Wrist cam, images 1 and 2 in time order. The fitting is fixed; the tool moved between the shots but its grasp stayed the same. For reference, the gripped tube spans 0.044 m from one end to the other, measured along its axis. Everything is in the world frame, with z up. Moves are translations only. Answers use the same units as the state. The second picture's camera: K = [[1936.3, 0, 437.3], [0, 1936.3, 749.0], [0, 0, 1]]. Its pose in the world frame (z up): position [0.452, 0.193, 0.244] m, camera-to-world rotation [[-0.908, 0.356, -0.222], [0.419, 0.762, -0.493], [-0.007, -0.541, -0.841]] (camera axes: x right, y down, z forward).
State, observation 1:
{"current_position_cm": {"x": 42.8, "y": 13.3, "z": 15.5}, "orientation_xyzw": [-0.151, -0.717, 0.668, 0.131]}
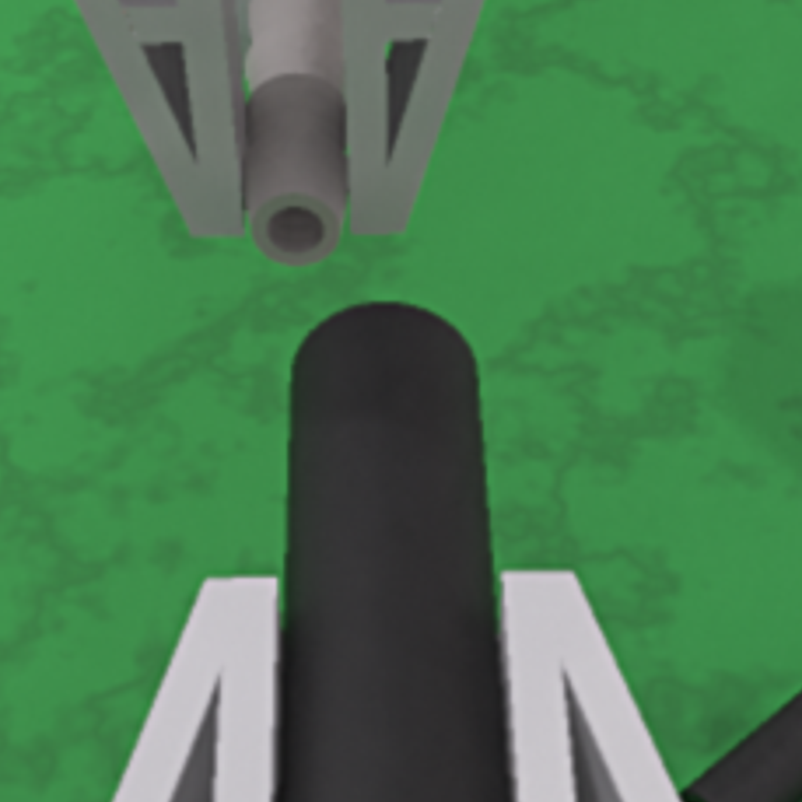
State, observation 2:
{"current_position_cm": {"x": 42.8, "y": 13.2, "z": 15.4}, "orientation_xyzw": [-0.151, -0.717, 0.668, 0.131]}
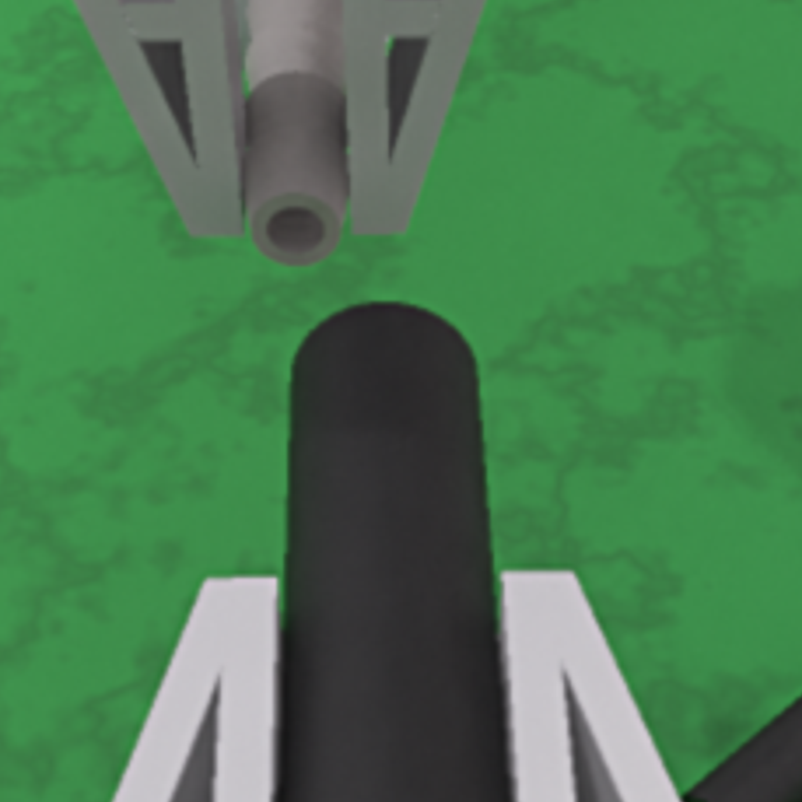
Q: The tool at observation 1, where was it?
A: {"x": 42.8, "y": 13.3, "z": 15.5}
